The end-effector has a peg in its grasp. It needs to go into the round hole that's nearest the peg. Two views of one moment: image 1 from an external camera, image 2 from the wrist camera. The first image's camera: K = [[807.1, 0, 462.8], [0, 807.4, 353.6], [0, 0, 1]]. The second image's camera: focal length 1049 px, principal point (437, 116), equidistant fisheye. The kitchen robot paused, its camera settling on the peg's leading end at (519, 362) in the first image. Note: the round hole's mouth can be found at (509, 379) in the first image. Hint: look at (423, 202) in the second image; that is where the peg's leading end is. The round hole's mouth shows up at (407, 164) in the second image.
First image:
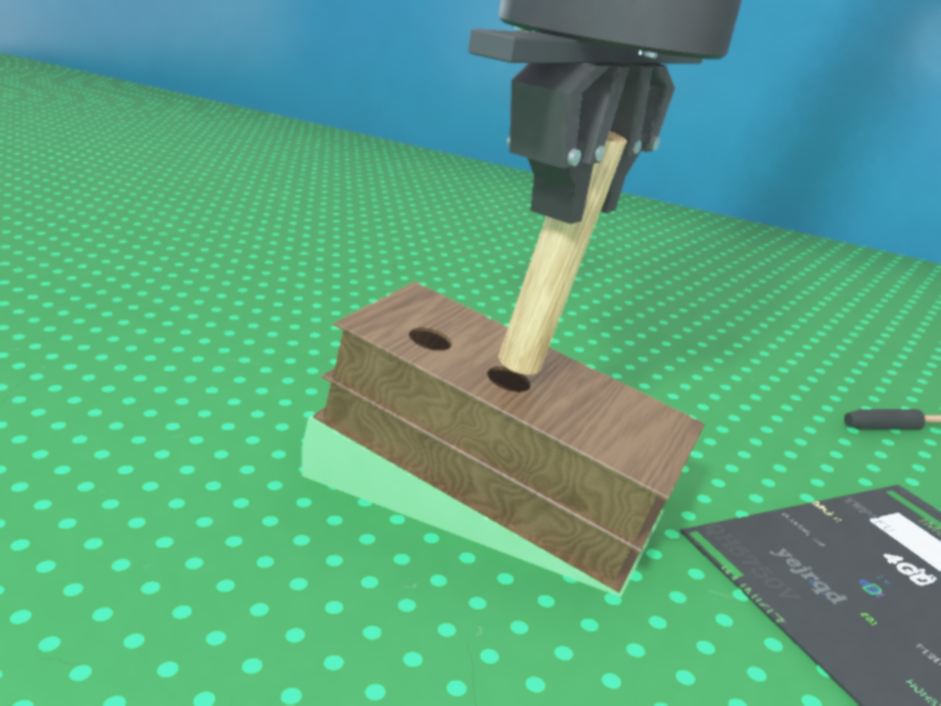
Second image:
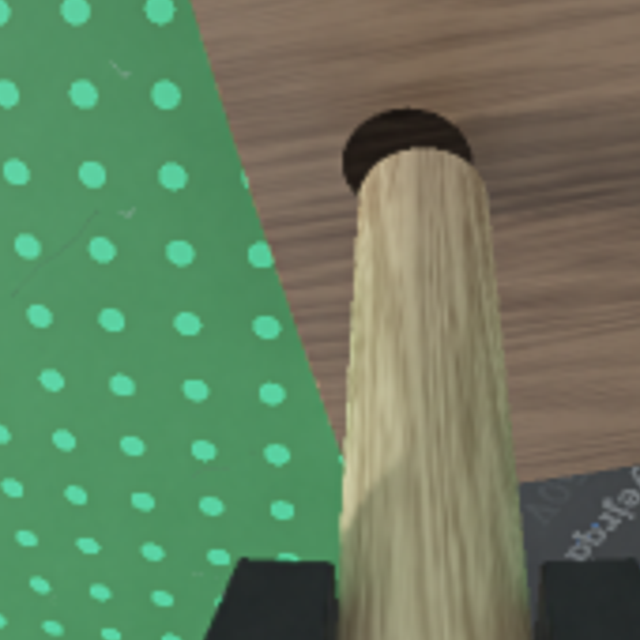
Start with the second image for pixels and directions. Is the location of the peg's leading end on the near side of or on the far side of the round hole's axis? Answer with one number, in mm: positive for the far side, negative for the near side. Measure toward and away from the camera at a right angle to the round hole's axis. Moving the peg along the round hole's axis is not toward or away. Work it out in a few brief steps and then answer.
The second image: leading end at (423, 202), round hole at (407, 164)
The first image: leading end at (519, 362), round hole at (509, 379)
Let g be the gap along the axis, d the offset away from the second image's camera, and s the offset to the right in the second image
s ≈ 2.0 mm
In the second image it looks 4.8 mm out along the axis: 0.56 g + 0.83 d - 0.01 s = 4.8
In the first image it looks 7.2 mm out along the axis: 0.88 g - 0.2 d + 0.44 s = 7.2
Solving: g = 7.4 mm, d = 0.8 mm
Final answer: 0.8
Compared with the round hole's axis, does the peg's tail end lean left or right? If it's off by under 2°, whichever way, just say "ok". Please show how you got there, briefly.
Leading end at (423, 202)
50 mm back along its center line: (431, 530)
If it were straight, that would be at (431, 530)
The difference has a component of 0.0 px right
At about 11.23 px/mm, that's 0.0 / 11.23 = 0.0 mm
Its tail end leans asin(0.0 / 50) = 0° that way
Final answer: ok
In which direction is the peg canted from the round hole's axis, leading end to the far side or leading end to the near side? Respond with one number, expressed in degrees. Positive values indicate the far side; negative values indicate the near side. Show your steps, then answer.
If it were straight, the peg would be seen about 36° from end-on
It's seen about 36° from end-on
Its tail end leans 36 - 36 = 0°
Final answer: 0
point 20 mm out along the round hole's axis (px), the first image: (525, 332)
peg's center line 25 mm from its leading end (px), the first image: (541, 302)
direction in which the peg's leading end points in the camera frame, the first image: [-0.27, 0.84, 0.47]
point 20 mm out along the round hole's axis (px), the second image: (407, 261)
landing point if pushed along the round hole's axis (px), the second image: (422, 168)
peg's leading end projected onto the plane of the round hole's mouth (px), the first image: (513, 378)
